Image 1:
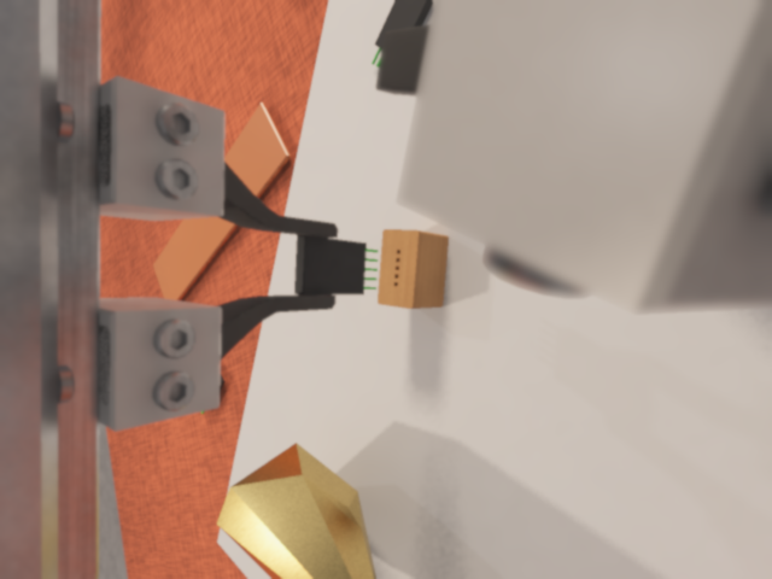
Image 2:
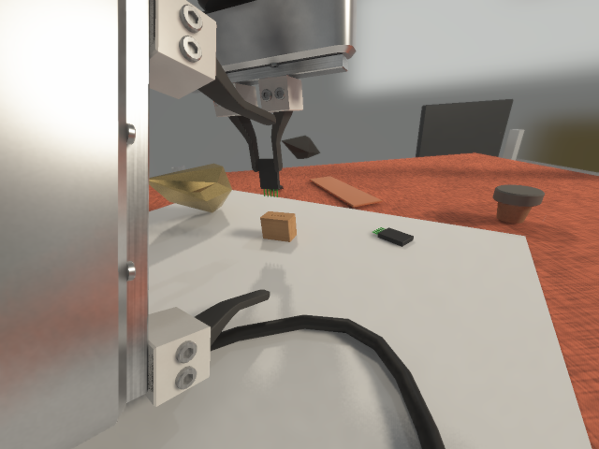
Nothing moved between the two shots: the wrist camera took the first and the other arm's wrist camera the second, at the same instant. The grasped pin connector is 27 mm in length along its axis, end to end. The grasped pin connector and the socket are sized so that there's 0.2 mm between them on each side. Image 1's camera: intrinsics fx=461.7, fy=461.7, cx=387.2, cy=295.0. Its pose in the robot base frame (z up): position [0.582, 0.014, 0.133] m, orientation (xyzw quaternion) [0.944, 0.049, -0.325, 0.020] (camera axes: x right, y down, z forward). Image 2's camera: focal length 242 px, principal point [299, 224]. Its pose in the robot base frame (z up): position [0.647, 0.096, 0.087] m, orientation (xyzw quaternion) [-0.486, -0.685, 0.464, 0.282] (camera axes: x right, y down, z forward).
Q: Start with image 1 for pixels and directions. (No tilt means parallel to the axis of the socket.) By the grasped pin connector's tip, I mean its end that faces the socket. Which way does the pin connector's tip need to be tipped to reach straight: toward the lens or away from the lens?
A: Away from the lens, by 3°.
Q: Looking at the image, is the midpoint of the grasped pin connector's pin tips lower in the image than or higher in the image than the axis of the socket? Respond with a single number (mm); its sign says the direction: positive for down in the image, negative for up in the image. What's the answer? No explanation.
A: 0.8
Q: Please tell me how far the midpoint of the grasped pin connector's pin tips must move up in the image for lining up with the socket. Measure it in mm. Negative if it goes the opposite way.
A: 0.8
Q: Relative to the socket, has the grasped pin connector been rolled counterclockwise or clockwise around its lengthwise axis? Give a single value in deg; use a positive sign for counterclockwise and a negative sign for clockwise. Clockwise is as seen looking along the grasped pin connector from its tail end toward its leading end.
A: 2
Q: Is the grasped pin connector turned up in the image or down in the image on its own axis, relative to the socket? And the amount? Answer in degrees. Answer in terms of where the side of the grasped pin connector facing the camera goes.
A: Up, 2°
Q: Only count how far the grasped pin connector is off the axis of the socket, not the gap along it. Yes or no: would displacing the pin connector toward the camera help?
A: No
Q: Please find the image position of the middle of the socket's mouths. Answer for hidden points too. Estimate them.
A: [397, 268]
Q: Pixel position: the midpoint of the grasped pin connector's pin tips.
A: [376, 269]
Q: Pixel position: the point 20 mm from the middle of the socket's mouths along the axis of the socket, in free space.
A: [353, 265]
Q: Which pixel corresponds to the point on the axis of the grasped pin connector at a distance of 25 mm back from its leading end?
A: [304, 265]
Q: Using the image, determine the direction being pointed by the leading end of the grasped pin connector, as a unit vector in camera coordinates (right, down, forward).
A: [0.65, 0.00, 0.76]
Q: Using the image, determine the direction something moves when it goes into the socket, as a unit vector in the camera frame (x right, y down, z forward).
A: [0.62, -0.01, 0.79]
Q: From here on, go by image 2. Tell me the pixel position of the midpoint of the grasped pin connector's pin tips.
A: [271, 196]
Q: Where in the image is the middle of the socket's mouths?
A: [277, 215]
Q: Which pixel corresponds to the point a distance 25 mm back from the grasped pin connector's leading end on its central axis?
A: [267, 161]
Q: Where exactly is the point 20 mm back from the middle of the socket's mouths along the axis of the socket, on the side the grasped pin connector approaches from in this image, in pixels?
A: [275, 190]
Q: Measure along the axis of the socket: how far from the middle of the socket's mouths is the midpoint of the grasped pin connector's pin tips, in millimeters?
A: 16.8 mm
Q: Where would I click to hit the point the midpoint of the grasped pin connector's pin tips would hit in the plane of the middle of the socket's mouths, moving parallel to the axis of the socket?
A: [273, 218]
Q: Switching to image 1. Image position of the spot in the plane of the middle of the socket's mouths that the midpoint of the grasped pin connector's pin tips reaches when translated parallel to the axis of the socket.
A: [411, 271]
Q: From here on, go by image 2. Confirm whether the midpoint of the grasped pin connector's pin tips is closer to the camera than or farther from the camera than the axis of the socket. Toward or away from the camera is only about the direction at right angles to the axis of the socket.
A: Closer
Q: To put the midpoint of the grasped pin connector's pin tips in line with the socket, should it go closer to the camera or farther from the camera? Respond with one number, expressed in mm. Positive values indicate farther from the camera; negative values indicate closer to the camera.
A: 4.5
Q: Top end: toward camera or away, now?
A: away
